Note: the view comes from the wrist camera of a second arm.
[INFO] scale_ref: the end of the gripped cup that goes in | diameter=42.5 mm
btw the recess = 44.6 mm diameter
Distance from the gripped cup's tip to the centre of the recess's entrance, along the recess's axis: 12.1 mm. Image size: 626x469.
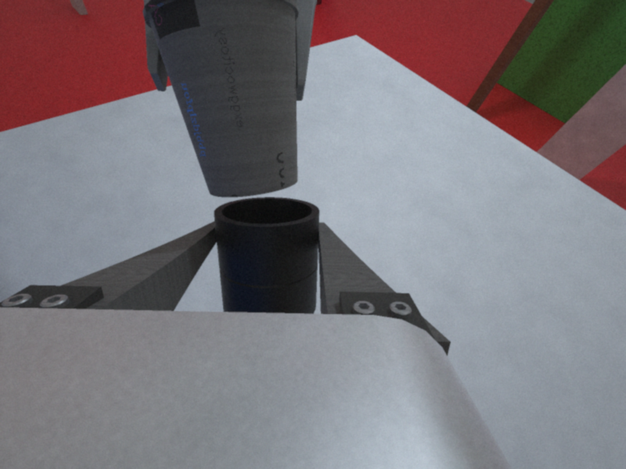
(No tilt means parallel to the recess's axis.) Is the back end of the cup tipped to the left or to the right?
left

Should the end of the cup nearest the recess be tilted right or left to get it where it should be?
left

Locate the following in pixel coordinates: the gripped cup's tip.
(254, 185)

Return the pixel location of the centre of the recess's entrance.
(268, 209)

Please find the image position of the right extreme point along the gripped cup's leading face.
(297, 179)

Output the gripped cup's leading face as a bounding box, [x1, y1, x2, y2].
[209, 176, 297, 197]

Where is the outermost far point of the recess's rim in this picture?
(266, 198)

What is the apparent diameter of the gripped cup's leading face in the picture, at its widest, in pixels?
89 px

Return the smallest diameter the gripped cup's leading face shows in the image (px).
17 px

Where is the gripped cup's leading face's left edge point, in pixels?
(210, 191)

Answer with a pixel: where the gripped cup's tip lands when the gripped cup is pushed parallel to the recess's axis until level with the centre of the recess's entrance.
(255, 209)
